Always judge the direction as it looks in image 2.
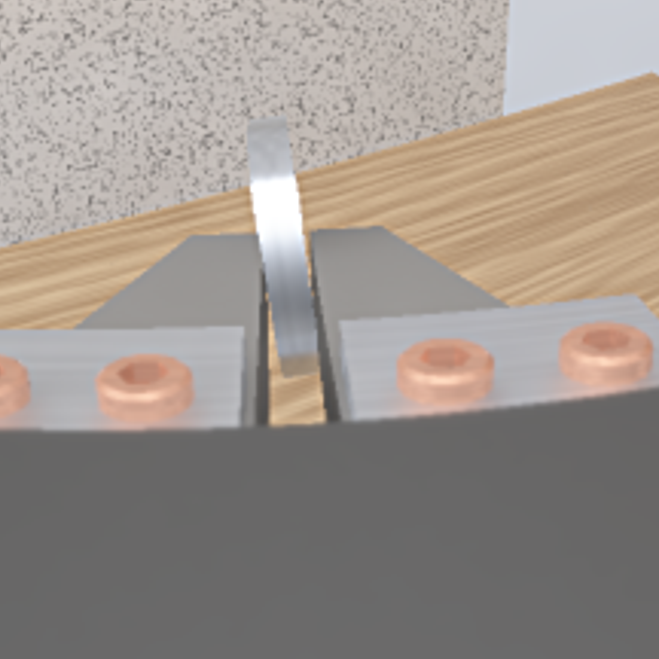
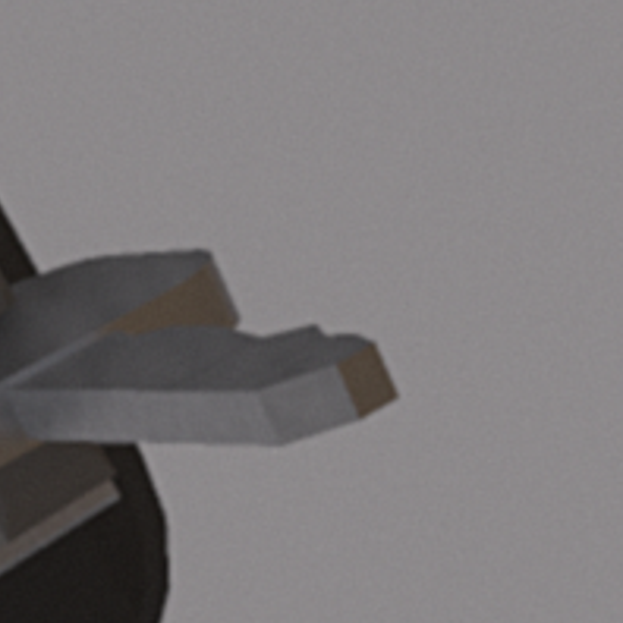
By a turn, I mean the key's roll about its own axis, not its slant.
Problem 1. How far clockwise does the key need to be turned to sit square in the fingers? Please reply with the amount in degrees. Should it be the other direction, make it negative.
-5
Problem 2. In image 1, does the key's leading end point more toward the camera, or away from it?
Away
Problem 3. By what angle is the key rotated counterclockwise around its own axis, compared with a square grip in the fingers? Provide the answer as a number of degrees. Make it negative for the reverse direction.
-5
